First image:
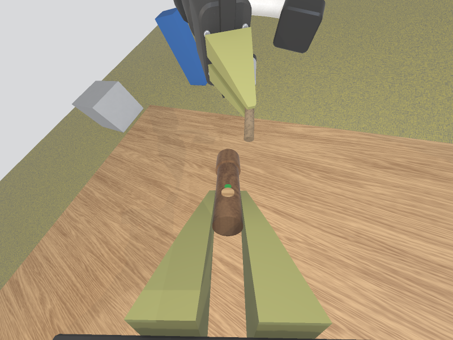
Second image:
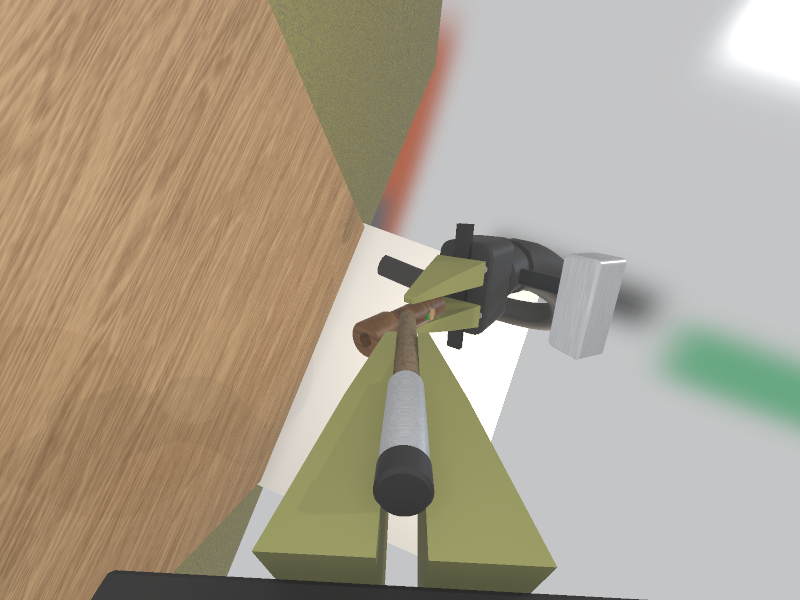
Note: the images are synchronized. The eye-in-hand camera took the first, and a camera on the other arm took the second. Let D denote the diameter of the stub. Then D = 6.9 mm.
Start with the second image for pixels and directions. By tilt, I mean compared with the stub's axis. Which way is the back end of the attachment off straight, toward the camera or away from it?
Toward the camera, by 11°.

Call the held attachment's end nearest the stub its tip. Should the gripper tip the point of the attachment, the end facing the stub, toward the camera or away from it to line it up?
Toward the camera

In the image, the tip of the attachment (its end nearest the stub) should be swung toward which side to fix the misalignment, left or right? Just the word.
right

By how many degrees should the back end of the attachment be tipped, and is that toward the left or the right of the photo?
34°, toward the left.

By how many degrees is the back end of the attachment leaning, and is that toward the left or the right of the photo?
34°, toward the right.

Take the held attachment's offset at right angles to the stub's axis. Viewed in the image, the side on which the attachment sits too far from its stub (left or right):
Left

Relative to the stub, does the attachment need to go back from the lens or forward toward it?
Forward toward the lens, 17.2 mm.

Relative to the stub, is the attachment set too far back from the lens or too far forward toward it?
Too far back from the lens, 17.2 mm.
